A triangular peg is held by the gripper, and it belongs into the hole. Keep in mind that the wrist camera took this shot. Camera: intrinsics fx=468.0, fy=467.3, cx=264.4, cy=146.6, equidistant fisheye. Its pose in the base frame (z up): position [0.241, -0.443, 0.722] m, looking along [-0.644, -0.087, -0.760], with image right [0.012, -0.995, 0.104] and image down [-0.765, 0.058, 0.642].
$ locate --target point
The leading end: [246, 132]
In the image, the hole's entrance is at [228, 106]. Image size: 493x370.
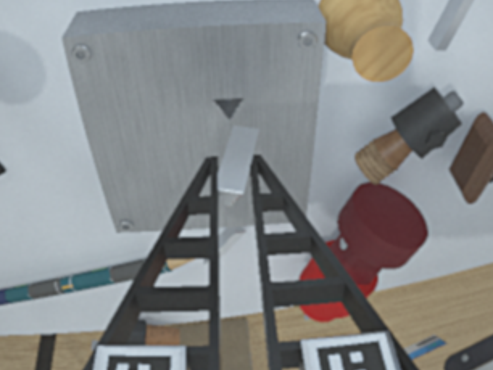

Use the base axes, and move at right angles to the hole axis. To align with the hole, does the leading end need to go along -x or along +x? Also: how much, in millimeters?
+x, 4.2 mm
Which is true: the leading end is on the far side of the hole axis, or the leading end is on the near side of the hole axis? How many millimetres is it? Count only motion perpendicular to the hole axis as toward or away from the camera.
far side, 4.4 mm
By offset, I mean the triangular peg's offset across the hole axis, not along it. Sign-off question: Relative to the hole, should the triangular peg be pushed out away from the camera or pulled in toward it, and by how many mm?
In toward the camera, 4.4 mm
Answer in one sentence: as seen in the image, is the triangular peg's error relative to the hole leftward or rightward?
Its error is rightward.
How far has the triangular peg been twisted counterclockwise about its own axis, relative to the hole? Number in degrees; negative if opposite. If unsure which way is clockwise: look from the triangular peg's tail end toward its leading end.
-3
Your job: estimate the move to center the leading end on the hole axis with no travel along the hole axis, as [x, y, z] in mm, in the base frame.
[4.2, 5.0, 0.0]
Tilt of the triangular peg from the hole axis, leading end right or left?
right
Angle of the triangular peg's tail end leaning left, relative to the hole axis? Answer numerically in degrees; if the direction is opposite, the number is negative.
14
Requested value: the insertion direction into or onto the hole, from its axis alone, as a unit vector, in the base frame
[0.00, 0.00, -1.00]
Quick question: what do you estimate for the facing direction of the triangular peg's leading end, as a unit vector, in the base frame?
[0.00, -0.24, -0.97]
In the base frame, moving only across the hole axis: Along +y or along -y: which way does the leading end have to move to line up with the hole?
+y
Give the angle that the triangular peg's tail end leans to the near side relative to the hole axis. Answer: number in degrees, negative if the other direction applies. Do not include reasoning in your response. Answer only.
1
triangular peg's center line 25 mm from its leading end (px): [230, 187]
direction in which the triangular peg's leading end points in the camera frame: [0.14, -0.63, 0.76]
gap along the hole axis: 8.8 mm
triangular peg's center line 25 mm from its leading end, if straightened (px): [252, 188]
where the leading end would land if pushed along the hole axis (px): [244, 116]
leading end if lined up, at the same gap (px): [229, 122]
